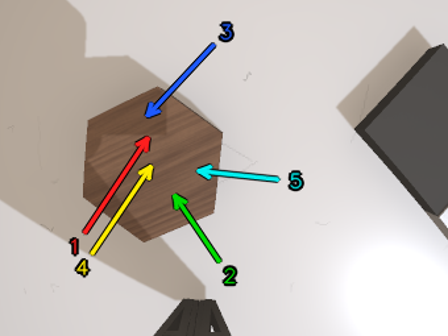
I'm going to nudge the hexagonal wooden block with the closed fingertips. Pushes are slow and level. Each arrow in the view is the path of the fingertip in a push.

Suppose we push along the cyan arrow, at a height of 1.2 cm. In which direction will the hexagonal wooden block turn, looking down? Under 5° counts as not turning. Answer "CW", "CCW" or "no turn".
no turn
